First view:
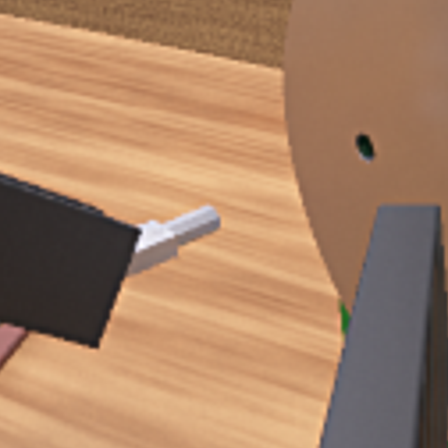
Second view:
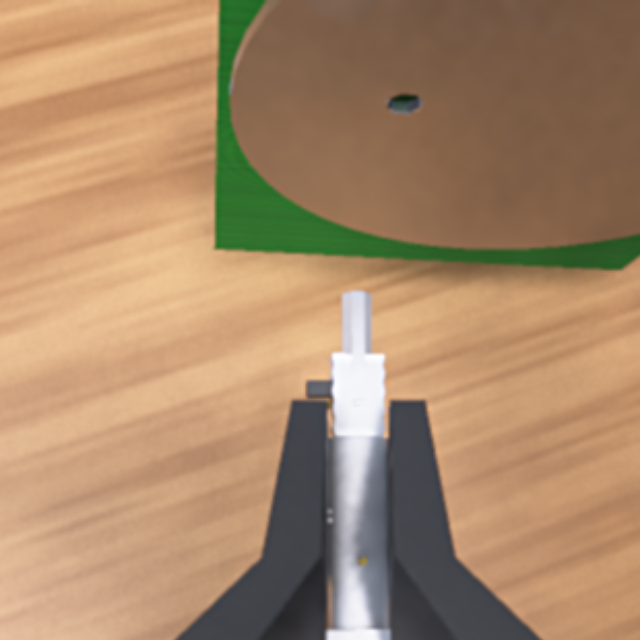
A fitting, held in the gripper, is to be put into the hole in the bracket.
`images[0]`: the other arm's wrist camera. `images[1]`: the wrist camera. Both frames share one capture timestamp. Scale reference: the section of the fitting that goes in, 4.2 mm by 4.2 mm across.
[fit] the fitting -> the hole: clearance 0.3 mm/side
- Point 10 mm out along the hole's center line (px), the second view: (405, 171)
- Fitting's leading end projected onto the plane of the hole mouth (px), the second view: (354, 120)
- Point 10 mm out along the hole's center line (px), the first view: (316, 167)
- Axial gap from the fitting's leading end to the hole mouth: 27 mm
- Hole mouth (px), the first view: (365, 147)
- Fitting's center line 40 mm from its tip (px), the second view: (359, 573)
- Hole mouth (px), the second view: (404, 104)
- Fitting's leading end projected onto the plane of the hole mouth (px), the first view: (345, 163)
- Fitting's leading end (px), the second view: (356, 295)
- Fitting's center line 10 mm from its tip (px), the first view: (161, 239)
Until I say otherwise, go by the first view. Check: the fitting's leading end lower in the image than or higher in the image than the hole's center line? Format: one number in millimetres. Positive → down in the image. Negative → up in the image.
1
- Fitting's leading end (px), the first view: (213, 217)
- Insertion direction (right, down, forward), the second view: [-0.01, -1.00, 0.10]
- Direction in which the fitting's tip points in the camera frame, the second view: [-0.01, -1.00, 0.10]
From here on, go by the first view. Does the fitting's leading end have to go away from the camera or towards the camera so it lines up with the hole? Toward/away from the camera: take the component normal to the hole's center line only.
Towards
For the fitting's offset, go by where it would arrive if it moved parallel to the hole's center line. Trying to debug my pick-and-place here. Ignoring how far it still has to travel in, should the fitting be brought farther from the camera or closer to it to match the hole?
Closer
